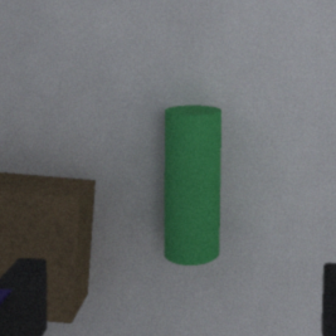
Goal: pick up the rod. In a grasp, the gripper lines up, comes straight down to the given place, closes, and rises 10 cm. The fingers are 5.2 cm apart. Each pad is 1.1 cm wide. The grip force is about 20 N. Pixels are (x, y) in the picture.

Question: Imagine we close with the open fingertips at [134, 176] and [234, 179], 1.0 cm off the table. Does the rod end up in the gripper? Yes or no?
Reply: Yes
